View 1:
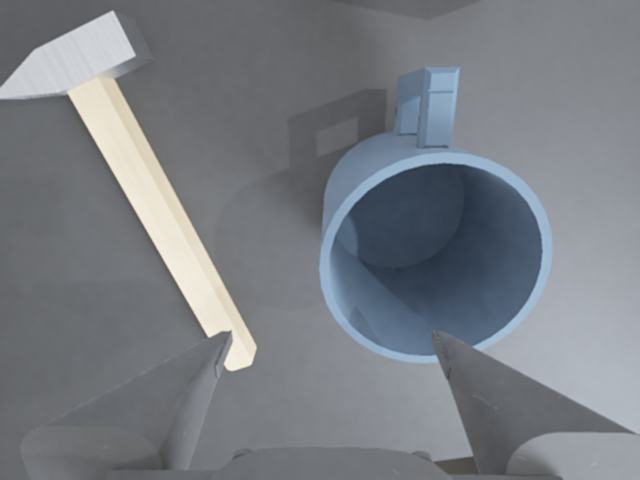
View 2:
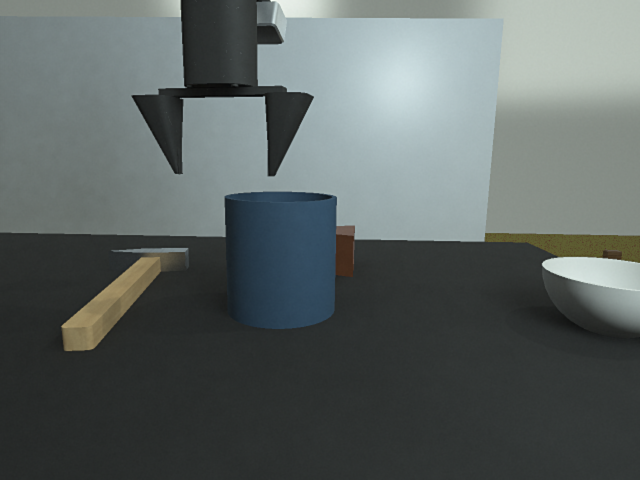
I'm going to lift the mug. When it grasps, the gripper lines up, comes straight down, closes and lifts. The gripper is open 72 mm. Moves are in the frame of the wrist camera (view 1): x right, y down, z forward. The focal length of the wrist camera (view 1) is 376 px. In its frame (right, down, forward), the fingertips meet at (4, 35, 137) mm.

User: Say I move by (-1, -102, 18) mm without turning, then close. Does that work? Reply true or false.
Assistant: false
